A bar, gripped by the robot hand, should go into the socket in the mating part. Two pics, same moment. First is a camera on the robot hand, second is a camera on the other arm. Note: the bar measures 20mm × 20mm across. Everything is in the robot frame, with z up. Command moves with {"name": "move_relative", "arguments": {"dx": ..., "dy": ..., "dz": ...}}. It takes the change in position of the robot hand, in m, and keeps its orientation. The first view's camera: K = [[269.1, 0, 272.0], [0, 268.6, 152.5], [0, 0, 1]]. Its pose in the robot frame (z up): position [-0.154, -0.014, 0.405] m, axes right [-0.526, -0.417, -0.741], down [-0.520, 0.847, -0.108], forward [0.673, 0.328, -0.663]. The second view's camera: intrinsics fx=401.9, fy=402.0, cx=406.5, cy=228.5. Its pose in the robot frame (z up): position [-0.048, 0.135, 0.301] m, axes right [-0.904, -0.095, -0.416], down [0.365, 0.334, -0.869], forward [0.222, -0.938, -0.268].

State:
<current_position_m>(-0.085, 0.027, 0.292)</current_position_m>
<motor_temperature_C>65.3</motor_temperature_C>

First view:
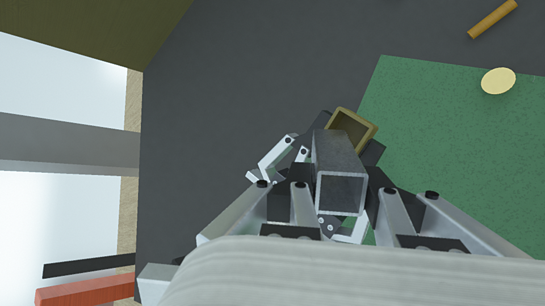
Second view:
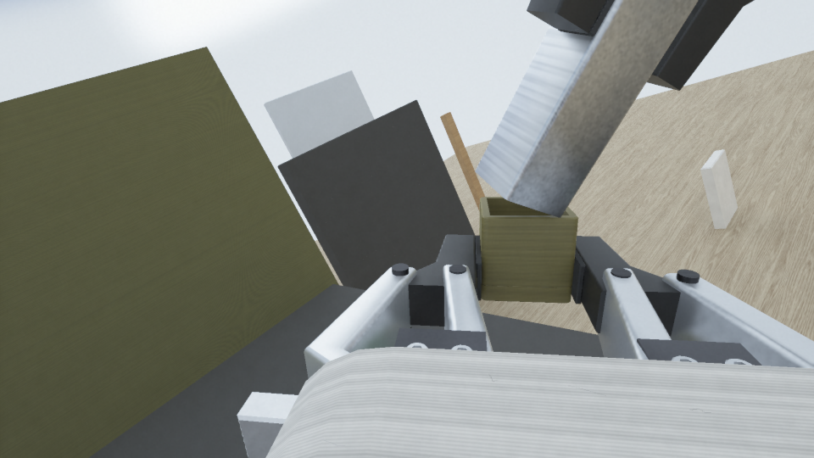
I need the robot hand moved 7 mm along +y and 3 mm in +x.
{"name": "move_relative", "arguments": {"dx": 0.003, "dy": 0.007, "dz": 0.000}}
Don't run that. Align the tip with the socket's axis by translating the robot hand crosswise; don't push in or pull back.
{"name": "move_relative", "arguments": {"dx": -0.004, "dy": -0.010, "dz": -0.002}}
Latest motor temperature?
65.3 C
